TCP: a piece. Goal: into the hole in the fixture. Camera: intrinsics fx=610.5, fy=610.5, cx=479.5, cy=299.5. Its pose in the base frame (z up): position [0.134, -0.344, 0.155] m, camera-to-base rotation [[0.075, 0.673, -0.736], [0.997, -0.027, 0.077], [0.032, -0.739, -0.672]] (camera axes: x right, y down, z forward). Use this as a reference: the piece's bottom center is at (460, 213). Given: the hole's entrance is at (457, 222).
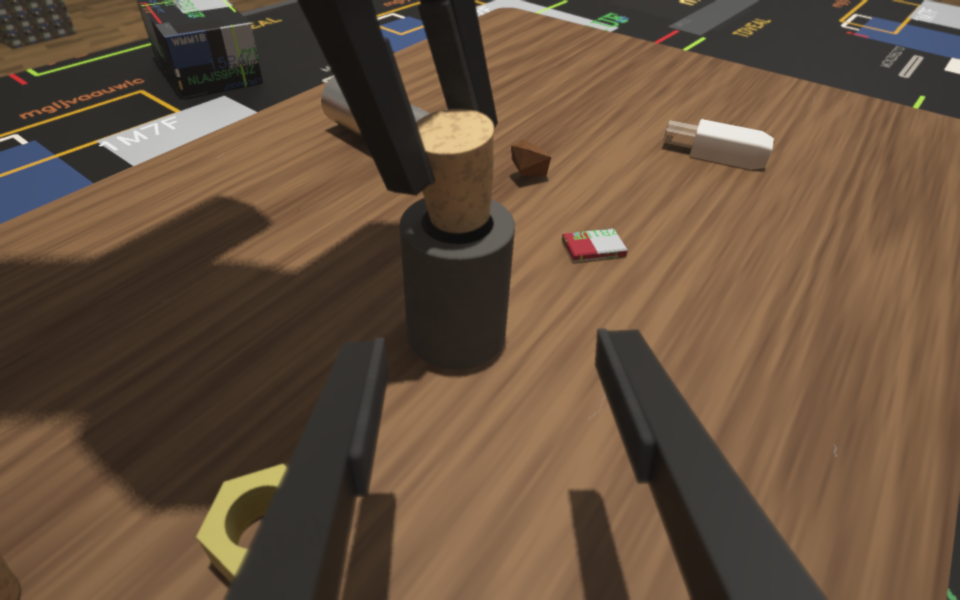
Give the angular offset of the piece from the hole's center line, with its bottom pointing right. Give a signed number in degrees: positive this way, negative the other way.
+5

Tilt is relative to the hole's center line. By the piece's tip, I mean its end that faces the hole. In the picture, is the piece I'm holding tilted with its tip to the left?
No

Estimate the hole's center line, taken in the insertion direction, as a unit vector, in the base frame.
[0.00, 0.00, -1.00]

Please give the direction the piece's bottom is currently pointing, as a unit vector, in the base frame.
[-0.06, 0.10, -0.99]

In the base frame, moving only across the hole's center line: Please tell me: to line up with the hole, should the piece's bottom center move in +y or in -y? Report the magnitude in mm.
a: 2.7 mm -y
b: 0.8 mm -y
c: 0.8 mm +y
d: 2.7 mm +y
b

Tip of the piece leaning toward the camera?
No

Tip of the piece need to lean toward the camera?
Yes

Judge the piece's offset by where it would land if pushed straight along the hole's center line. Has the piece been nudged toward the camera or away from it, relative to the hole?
Away from it

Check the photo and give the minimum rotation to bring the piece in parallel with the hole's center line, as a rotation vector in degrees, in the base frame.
[-5, -3, 0]
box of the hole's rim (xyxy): [421, 202, 493, 244]
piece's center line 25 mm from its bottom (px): (452, 141)
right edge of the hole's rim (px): (493, 222)
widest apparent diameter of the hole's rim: 73 px
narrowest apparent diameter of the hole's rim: 42 px
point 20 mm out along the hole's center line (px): (458, 163)
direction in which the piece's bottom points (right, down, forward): [0.06, 0.69, 0.72]
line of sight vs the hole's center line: 55°
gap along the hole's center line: 2.4 mm
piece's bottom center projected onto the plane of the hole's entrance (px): (460, 220)
